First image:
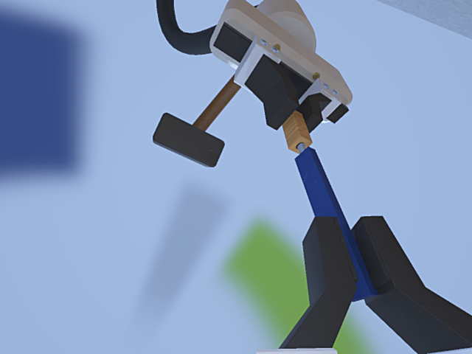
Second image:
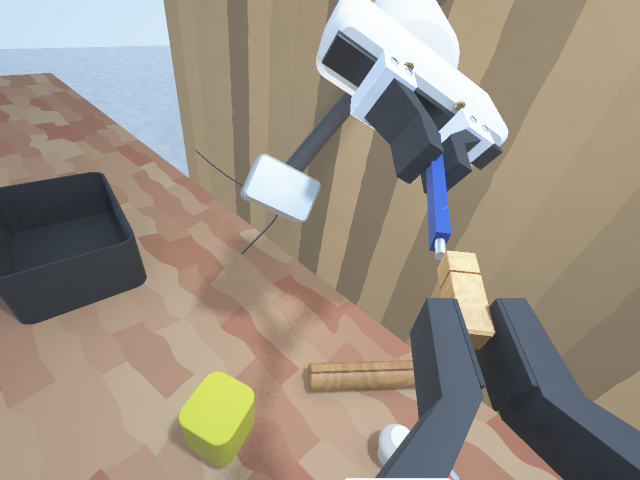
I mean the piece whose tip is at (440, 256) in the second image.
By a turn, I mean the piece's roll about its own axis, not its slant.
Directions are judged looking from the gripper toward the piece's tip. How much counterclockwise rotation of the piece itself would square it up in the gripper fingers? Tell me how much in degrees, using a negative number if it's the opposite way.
32

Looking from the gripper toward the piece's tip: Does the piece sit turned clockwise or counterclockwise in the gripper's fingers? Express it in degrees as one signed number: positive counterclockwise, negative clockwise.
-32

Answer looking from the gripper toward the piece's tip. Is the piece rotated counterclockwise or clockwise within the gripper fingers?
clockwise

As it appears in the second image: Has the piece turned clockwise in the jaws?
no
